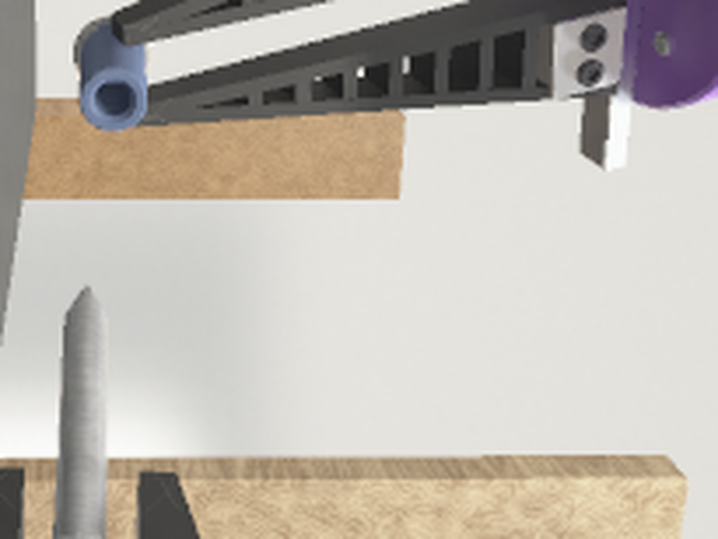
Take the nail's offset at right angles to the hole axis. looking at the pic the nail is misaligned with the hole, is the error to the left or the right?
to the left
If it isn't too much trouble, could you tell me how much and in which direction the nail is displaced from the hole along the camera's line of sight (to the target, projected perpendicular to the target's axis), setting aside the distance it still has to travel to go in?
1.7 mm toward the camera
